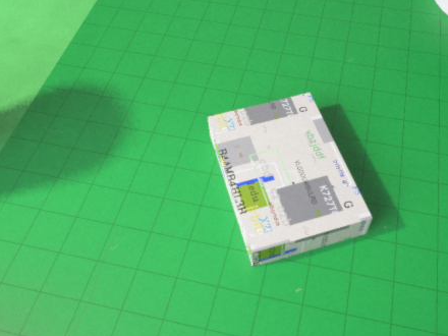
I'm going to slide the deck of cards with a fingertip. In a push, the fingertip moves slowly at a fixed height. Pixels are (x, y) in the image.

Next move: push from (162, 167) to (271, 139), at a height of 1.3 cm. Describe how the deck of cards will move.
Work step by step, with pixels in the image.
In the image, it goes mostly right.
The center of mass is at (283, 172).
The push's line passes above the center of mass.
Pushing right, above the center of mass, turns it clockwise.
Answer: It slides, and turns clockwise by about 30° (seen from above).
